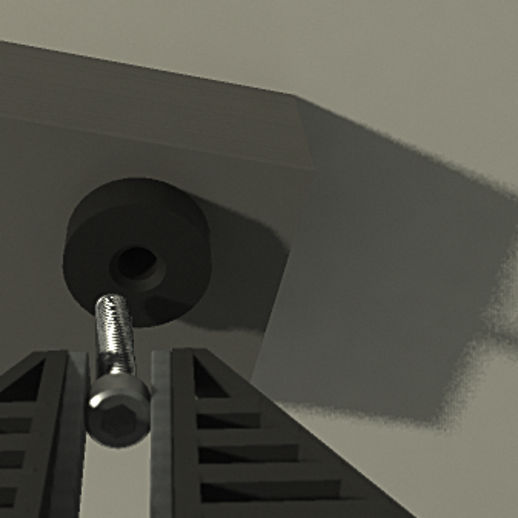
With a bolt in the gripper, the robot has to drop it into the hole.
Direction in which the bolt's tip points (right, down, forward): [-0.11, -0.35, 0.93]
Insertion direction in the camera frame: [-0.04, -0.55, 0.84]

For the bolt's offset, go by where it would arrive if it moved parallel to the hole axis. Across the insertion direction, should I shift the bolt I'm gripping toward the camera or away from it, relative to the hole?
I should shift it toward the camera.

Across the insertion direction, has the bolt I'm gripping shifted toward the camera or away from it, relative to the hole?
It has shifted away from the camera.

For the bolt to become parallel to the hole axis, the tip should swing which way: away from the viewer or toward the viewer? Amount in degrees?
13 degrees toward
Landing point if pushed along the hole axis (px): [113, 293]
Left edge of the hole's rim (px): [117, 267]
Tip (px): [112, 308]

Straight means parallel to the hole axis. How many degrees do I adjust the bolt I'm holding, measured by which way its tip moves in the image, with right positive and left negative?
3°

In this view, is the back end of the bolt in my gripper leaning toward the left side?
No
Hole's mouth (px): [137, 268]
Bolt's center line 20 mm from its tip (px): [116, 373]
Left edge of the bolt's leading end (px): [95, 308]

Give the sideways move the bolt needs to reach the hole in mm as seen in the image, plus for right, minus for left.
+3 mm

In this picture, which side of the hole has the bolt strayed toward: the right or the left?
It has strayed toward the left.

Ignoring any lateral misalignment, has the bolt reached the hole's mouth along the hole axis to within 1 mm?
No
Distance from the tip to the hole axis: 6 mm
